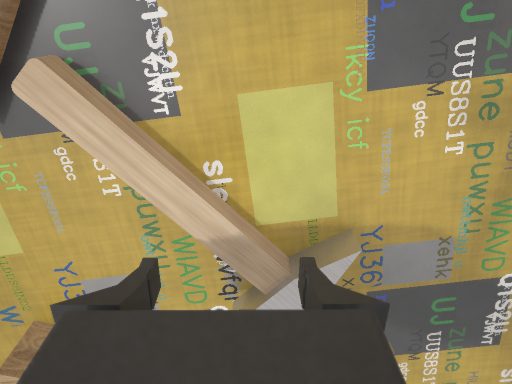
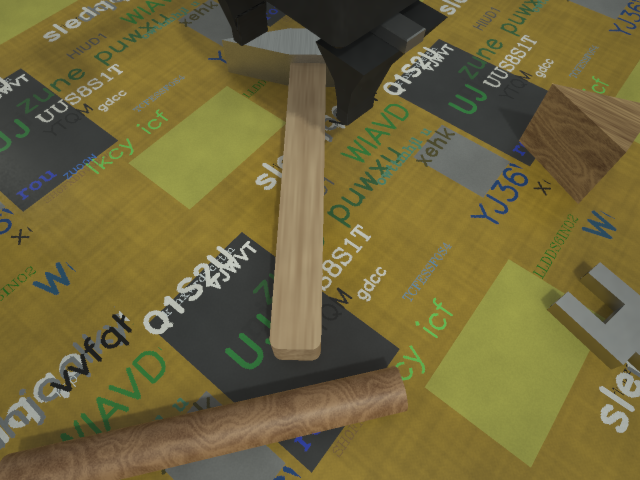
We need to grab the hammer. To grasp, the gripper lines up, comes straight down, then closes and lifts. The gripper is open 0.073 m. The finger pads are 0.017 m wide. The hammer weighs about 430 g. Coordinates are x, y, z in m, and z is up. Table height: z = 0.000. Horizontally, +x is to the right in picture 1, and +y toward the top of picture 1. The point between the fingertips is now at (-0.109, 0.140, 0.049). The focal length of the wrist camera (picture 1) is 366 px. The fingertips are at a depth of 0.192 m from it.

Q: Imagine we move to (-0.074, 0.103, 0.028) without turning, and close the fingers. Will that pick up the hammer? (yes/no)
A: no

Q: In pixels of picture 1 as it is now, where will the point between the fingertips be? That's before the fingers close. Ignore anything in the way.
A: (288, 299)

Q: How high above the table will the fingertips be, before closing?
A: 0.028 m
